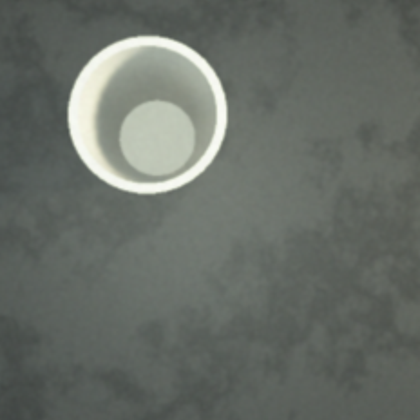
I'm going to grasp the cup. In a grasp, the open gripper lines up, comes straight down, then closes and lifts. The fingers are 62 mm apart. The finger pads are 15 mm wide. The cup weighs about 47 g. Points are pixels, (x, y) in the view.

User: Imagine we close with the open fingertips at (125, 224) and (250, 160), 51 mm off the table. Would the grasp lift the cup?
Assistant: No
